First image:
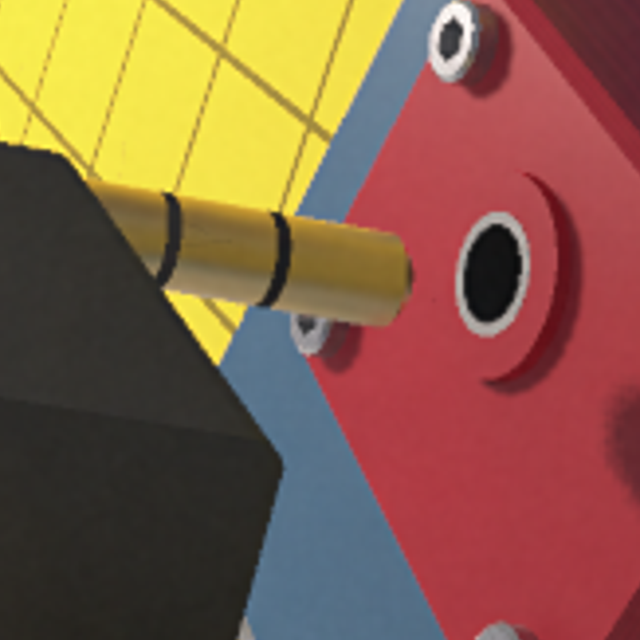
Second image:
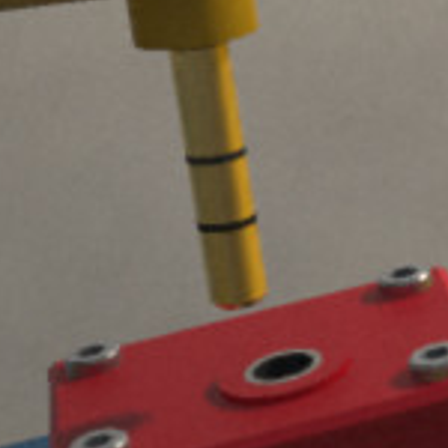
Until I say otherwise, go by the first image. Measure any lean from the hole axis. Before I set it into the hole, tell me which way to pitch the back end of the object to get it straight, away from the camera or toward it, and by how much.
Toward the camera by 5.7°
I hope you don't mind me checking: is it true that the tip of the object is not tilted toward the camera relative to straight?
No
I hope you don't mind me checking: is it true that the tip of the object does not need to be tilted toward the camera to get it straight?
Yes
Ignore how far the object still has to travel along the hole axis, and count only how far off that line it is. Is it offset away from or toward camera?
Toward
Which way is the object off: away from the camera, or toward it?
toward
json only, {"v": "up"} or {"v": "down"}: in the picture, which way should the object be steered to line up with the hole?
{"v": "up"}
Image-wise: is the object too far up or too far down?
Too far down
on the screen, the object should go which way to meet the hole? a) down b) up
b
